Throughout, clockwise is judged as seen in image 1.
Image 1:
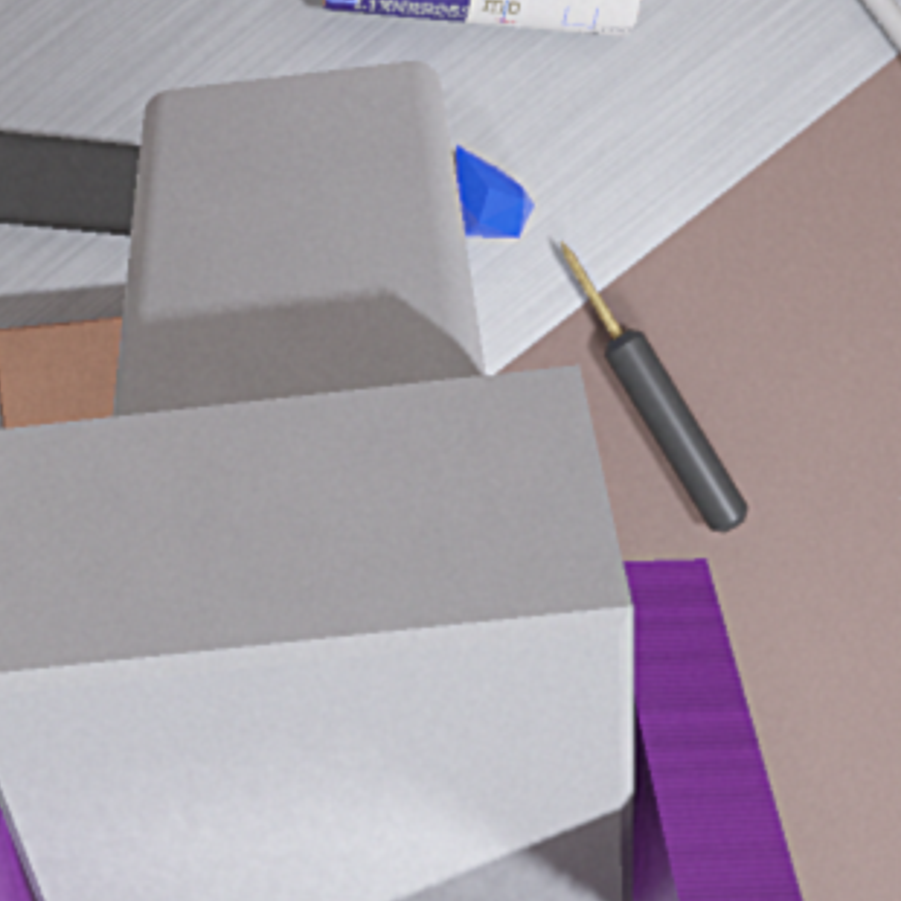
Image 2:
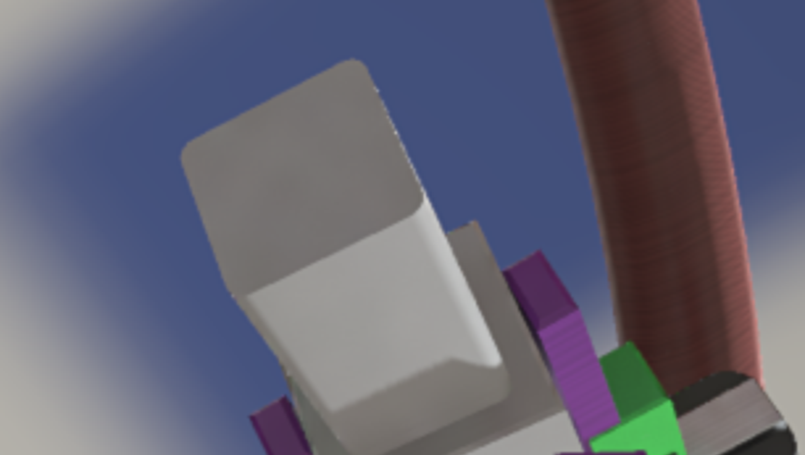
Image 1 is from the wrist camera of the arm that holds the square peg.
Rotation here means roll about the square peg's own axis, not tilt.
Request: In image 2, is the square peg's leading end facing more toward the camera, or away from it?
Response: Toward
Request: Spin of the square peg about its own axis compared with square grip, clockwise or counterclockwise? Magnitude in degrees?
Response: Counterclockwise, 6°
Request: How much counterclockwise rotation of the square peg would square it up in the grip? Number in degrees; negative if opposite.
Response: -6
